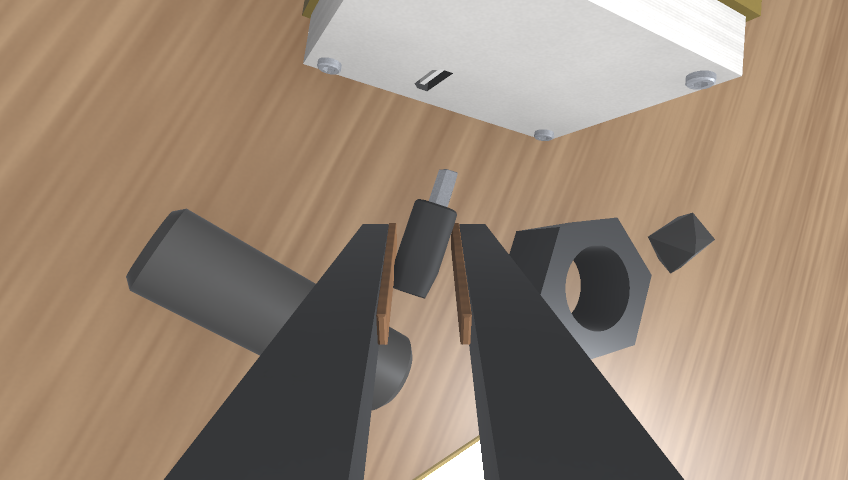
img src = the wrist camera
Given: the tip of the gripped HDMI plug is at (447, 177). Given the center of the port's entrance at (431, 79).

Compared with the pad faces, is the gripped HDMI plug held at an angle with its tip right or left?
right
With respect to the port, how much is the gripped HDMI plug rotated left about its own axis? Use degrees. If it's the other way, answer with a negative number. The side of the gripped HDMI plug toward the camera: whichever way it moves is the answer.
26.3
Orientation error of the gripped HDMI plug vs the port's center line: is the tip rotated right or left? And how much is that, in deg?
10.9 degrees right
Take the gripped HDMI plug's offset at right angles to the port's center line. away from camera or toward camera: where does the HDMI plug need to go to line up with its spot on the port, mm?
away from camera, 2.0 mm
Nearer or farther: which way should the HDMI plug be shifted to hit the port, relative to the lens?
Farther
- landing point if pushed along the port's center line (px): (459, 80)
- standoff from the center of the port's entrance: 25.0 mm
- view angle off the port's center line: 66.1 degrees
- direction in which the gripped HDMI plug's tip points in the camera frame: [0.31, -0.94, 0.13]
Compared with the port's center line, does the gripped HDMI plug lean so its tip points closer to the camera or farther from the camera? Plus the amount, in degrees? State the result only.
1.2 degrees farther
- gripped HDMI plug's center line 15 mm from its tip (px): (428, 234)
